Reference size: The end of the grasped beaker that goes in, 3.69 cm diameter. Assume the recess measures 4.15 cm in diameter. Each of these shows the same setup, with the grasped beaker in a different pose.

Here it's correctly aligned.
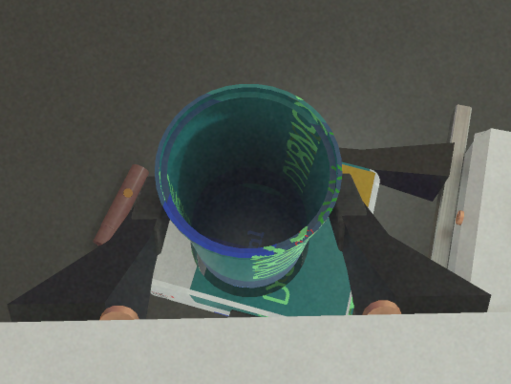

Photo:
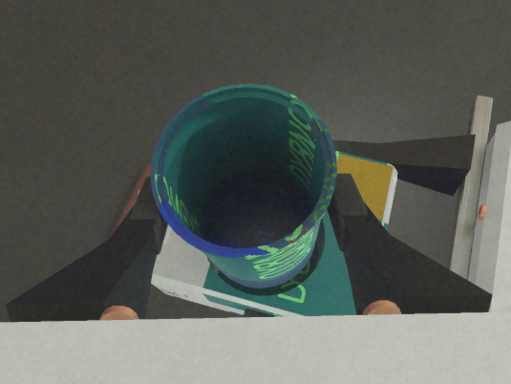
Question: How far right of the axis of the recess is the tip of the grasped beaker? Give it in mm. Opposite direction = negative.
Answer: -1.0
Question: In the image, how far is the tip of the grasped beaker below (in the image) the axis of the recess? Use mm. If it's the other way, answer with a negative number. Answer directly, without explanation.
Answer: -0.1
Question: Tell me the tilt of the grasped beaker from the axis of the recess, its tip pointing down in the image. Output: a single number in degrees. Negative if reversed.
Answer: 0
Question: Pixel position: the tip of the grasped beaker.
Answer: (261, 233)

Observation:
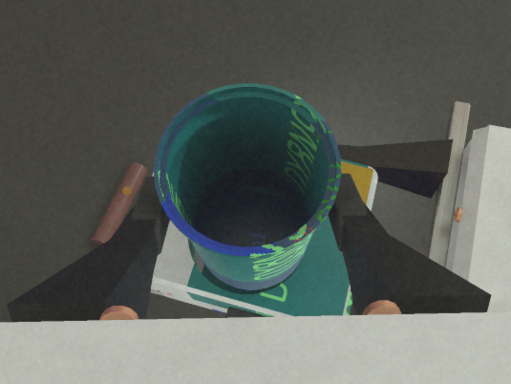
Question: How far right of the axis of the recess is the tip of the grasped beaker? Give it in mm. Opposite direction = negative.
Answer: 1.6
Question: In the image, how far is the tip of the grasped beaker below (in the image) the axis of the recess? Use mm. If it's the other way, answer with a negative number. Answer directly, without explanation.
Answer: 1.6
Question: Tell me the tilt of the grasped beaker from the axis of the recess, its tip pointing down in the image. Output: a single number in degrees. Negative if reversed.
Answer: 1
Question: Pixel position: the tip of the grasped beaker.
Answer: (252, 234)

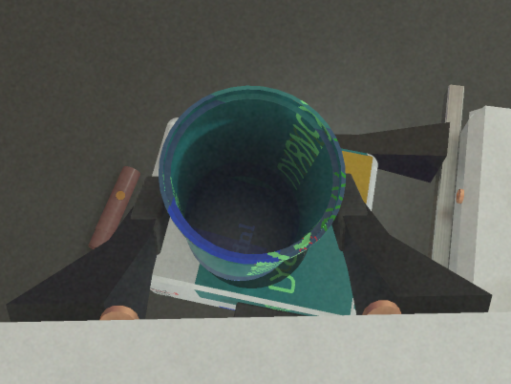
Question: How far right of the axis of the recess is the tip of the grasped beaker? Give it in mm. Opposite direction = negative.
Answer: -3.8
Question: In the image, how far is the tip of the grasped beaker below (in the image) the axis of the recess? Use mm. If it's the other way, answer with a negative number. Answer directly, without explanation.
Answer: 0.3
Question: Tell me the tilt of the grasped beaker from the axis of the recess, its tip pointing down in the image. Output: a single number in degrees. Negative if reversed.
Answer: -3
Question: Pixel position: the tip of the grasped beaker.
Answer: (240, 226)
